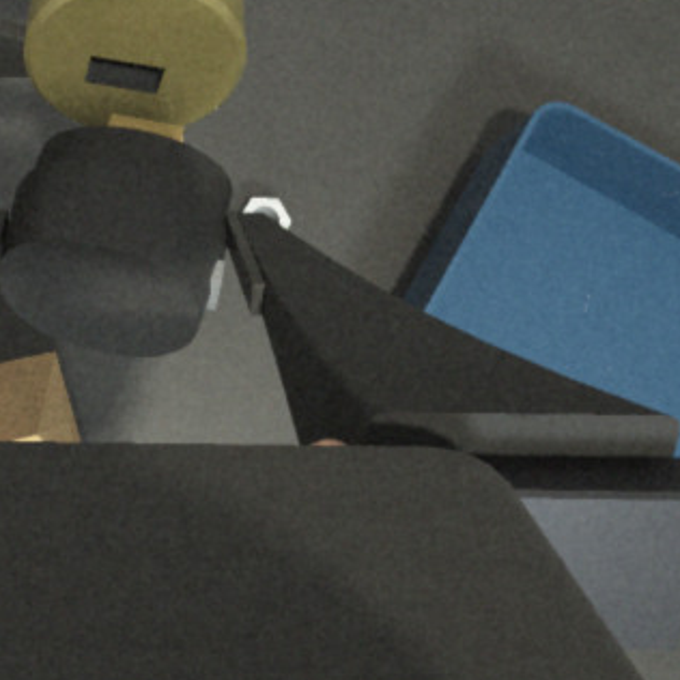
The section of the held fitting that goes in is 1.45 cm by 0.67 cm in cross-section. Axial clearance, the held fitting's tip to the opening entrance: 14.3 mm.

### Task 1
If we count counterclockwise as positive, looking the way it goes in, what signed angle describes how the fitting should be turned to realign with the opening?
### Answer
-11°
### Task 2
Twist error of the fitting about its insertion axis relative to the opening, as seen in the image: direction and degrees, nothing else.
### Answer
counterclockwise 11°
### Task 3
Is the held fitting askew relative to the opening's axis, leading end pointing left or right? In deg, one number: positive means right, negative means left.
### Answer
11
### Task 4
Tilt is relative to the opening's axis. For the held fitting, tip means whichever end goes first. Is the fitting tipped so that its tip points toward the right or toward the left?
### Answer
Its tip points toward the right.
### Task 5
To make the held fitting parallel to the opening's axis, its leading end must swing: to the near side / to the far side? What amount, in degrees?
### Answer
2 deg to the near side
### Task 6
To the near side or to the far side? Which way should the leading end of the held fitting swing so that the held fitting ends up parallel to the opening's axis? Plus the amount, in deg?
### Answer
2 deg to the near side
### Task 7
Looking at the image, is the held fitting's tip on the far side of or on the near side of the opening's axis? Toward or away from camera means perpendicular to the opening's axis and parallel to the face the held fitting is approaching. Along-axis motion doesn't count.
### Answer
far side
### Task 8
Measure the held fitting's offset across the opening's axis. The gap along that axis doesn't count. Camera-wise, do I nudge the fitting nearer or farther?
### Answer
nearer
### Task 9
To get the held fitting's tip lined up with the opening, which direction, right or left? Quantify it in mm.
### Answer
5.0 mm left
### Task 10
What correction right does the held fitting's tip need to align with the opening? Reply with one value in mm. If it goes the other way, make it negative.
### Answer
-5.0
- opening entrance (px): (124, 75)
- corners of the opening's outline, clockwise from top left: (91, 55), (165, 68), (156, 94), (84, 82)
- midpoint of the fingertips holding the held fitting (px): (115, 222)
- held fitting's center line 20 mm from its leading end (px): (124, 207)
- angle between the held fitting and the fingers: 34 deg
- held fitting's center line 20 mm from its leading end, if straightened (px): (145, 212)
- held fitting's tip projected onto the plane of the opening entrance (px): (148, 79)
